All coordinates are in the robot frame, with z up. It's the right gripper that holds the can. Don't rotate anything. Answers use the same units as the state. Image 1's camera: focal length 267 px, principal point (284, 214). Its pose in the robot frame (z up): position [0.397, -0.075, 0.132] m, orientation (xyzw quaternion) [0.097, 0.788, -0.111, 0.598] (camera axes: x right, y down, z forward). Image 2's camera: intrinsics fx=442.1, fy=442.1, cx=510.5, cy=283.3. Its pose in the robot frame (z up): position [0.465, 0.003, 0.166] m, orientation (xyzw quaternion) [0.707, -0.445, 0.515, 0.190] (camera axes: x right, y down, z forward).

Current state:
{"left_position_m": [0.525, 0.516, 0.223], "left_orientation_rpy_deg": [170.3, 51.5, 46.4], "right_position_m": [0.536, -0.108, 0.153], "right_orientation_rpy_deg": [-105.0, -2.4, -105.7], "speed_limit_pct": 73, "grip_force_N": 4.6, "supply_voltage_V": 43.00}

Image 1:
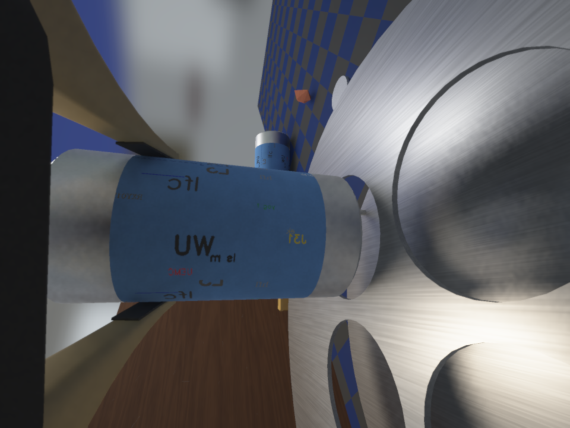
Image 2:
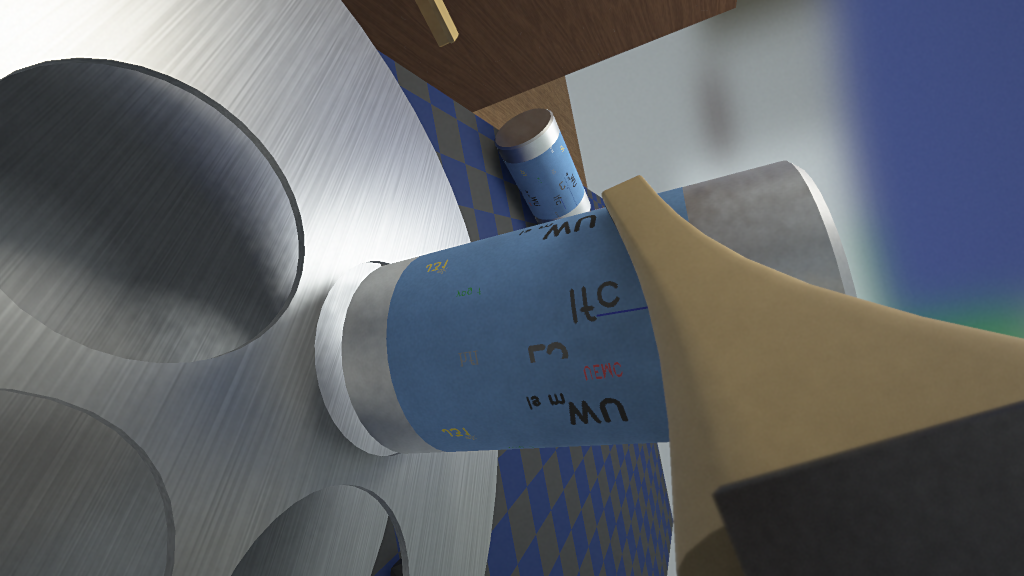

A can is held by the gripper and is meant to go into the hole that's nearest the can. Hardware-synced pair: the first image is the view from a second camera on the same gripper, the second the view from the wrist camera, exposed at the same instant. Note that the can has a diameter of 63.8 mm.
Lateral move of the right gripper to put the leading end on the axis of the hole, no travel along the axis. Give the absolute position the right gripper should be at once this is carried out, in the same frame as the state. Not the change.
[0.538, -0.108, 0.153]
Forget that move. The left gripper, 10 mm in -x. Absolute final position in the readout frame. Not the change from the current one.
[0.515, 0.516, 0.223]
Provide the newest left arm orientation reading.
[170.3, 51.5, 46.4]
